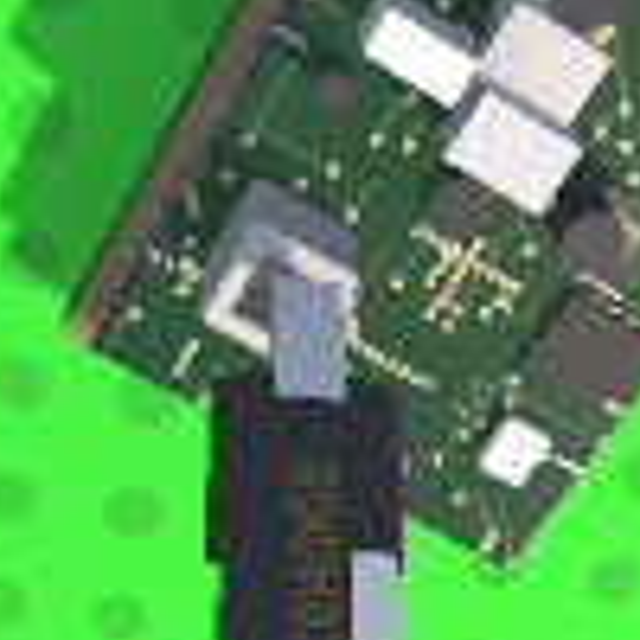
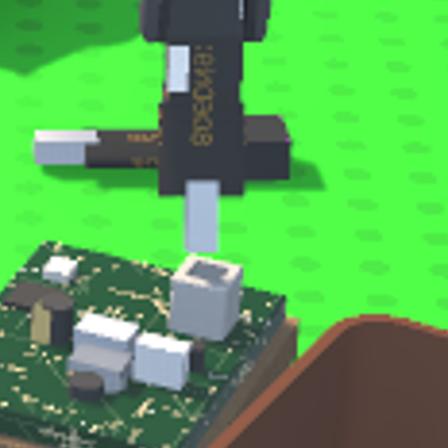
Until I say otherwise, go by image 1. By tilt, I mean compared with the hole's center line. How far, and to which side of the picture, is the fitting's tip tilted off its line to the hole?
2° to the right

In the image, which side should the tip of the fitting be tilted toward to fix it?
Left

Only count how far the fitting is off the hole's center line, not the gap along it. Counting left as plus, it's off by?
-2.6 mm

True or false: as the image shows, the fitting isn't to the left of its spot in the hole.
True

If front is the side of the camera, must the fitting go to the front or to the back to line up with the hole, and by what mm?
To the back, 2.4 mm.

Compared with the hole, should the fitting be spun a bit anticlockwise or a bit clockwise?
clockwise

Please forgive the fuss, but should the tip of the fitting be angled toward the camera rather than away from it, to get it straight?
No

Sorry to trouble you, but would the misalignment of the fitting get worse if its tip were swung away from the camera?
No

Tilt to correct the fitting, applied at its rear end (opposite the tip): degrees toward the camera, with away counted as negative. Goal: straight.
23°
